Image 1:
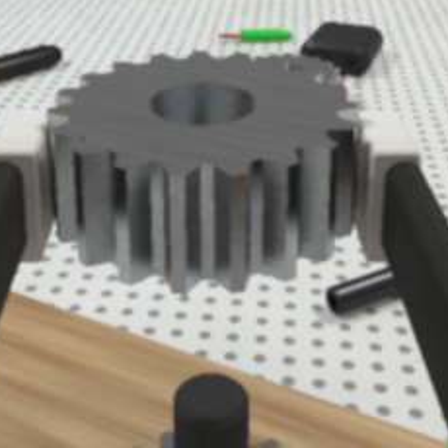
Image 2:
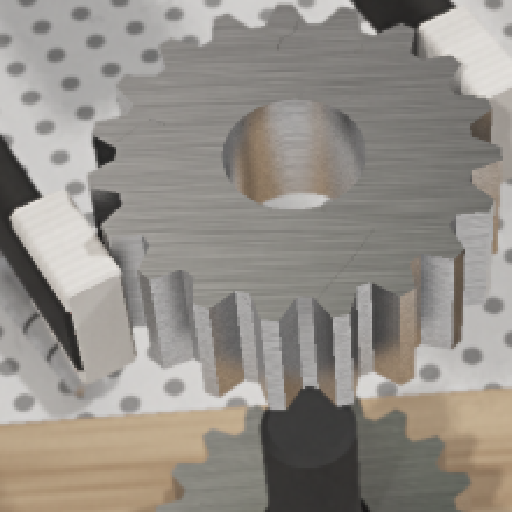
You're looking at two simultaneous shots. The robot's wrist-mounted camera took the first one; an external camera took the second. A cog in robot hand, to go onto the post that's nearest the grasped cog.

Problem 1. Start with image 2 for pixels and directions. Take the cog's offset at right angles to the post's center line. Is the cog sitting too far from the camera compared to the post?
Yes

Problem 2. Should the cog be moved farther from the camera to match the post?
No

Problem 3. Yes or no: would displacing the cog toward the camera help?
Yes

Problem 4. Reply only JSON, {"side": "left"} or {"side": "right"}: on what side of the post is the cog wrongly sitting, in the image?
{"side": "right"}

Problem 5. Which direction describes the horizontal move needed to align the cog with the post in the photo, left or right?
Left

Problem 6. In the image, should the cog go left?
Yes
